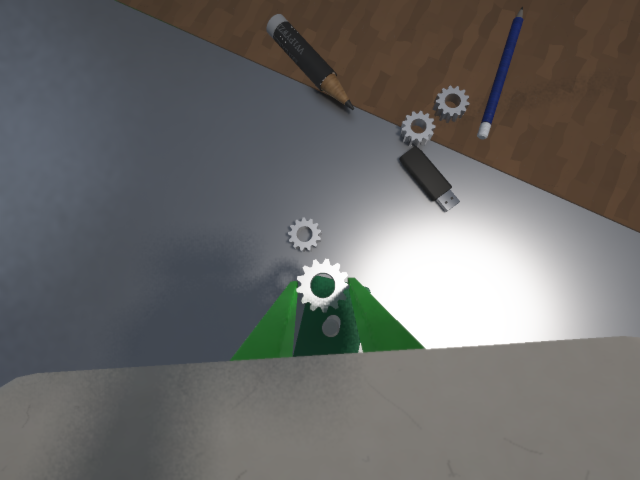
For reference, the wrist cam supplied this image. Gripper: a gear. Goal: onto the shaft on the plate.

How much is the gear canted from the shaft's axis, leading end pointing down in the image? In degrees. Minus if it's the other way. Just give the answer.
0
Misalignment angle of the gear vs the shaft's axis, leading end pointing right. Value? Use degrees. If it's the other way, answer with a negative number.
-3
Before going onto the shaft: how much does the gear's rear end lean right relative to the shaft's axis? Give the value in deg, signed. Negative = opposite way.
3
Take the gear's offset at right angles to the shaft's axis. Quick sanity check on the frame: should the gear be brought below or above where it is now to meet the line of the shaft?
Below
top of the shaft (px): (330, 328)
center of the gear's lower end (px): (322, 285)
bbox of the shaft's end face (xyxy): [324, 321, 337, 334]
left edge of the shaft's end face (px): (324, 328)
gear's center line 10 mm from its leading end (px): (322, 285)
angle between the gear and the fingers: 21°
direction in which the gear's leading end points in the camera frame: [0.02, 0.15, 0.99]
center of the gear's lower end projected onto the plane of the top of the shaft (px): (326, 287)
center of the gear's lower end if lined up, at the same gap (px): (327, 334)
